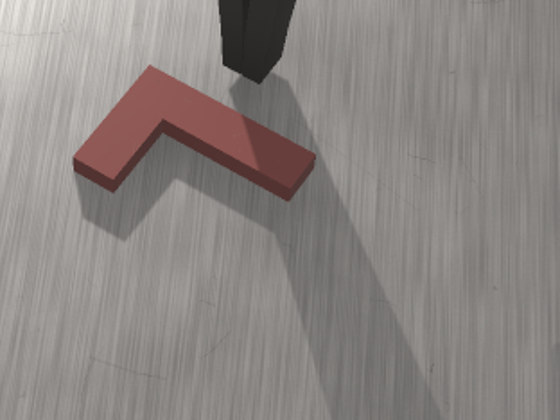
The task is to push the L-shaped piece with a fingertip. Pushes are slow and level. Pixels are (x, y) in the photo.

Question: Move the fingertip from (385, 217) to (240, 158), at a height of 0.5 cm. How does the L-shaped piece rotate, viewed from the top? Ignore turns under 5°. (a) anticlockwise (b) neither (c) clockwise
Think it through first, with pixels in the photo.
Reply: In the photo, it goes mostly left.
The center of mass is at (187, 136).
The push's line passes through the center of mass.
Pushing left, through the center of mass, slides it with almost no turn.
Answer: b
